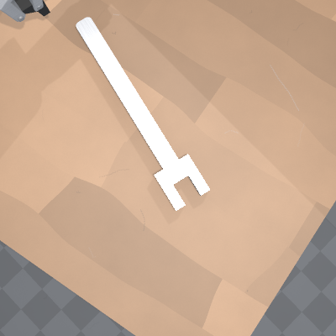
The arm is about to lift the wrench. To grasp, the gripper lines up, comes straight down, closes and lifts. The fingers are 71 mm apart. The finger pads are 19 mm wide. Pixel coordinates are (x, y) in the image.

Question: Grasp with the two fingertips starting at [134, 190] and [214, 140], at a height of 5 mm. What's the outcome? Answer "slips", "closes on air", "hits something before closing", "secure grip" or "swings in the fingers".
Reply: secure grip
